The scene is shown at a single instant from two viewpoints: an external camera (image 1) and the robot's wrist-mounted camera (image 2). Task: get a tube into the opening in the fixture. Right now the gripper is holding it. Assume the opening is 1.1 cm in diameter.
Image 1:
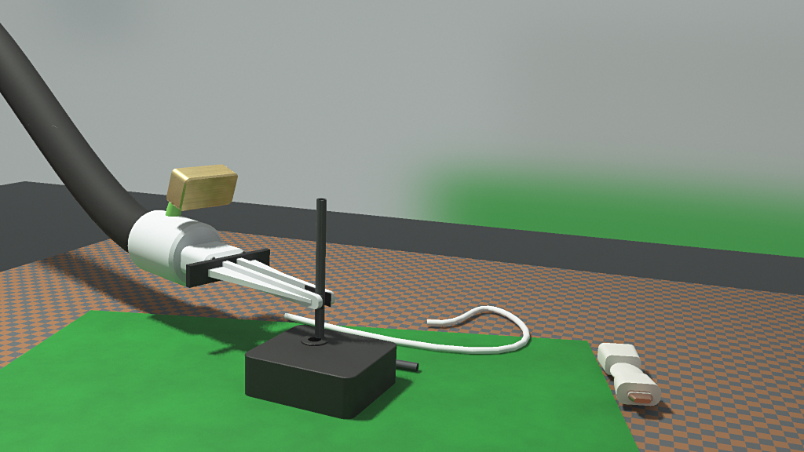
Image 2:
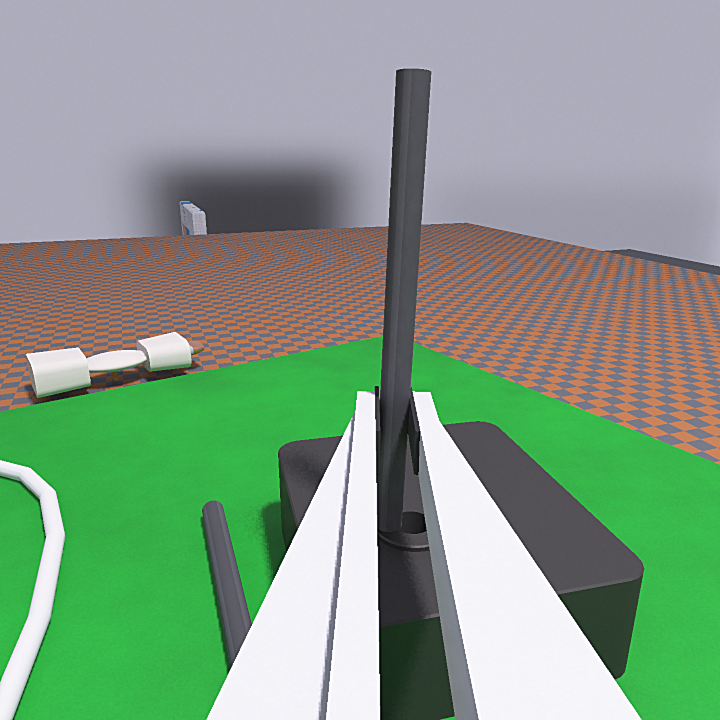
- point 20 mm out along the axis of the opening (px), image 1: [314, 316]
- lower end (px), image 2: [387, 523]
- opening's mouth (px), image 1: [314, 339]
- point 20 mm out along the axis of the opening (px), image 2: [414, 459]

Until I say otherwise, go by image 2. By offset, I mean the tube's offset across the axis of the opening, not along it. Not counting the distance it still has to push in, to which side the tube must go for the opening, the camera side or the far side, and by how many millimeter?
To the far side, 2 mm.

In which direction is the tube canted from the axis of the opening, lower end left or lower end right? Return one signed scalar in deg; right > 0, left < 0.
-2
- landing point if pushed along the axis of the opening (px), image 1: [319, 336]
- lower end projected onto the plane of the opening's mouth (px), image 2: [387, 524]

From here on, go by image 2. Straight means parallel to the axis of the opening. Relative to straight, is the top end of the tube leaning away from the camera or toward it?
It leans 2 degrees away from the camera.

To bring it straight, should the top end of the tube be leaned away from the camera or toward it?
Lean it 2 degrees toward the camera.
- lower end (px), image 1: [319, 336]

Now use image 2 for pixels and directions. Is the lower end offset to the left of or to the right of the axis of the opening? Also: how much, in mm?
7 mm left

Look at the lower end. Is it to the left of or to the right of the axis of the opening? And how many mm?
7 mm left
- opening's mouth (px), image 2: [412, 522]
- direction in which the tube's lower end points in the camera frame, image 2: [-0.04, 0.95, 0.30]
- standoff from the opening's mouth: 0 mm
